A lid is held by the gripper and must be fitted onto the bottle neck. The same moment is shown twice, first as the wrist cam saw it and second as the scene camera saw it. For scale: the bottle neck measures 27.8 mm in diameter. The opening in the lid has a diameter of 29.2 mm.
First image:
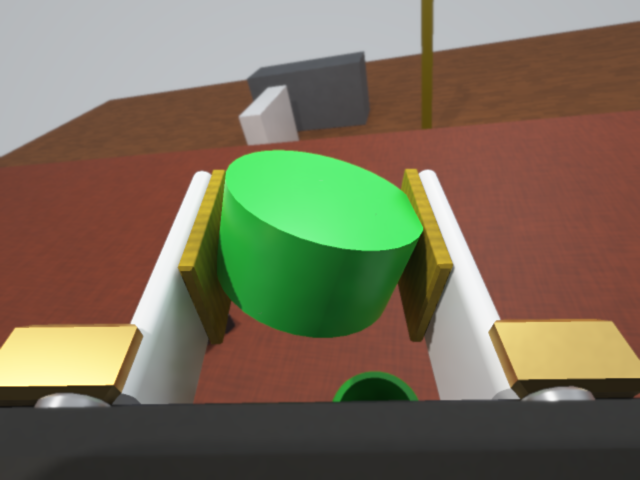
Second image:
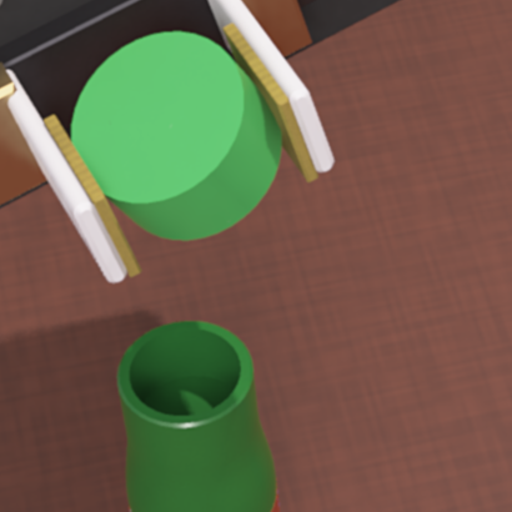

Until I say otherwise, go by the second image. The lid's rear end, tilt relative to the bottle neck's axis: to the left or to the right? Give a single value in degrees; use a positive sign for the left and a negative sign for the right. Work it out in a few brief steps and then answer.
Bottom at (198, 156)
10 mm back along its center line: (175, 134)
If it were straight, that would be at (193, 119)
The difference has a component of 20.3 px to the left
At about 5.55 px/mm, that's 20.3 / 5.55 = 3.7 mm
Its rear end leans asin(3.7 / 10) = 22° that way, so its bottom points to the right
Answer: 22
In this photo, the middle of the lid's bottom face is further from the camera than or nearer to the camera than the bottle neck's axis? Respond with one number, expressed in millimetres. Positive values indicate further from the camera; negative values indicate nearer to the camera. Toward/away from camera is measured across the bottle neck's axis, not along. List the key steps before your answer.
The second image: bottom at (198, 156), bottle neck at (185, 371)
The first image: bottom at (305, 270), bottle neck at (374, 413)
Let g be the gap along the axis, d the offset away from the second image's camera, and s the offset to the right in the second image
s ≈ 8.1 mm
In the second image it looks 39.1 mm out along the axis: 0.62 g + 0.79 d - 0.01 s = 39.1
In the first image it looks 26.3 mm out along the axis: 0.42 g - 0.85 d + 0.33 s = 26.3
Solving: g = 60.5 mm, d = 2.1 mm
Answer: 2.1
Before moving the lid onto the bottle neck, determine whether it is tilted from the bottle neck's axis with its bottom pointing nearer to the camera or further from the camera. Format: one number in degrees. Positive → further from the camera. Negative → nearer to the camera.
14
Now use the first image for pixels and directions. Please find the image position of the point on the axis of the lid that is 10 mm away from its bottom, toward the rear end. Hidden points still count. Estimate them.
(317, 228)
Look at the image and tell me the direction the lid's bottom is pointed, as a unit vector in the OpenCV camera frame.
[-0.24, 0.81, 0.53]
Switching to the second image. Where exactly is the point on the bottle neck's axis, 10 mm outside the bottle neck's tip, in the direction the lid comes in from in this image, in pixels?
(180, 341)
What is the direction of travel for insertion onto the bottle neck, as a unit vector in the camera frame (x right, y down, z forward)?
[-0.04, 0.62, 0.79]
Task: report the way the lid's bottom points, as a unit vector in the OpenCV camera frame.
[0.28, 0.34, 0.90]
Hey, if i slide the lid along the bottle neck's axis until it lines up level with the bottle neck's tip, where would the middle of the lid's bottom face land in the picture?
(223, 358)
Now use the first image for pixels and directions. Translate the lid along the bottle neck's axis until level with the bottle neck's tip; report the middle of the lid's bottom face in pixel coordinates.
(347, 413)
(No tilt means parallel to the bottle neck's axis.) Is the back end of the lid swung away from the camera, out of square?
Yes
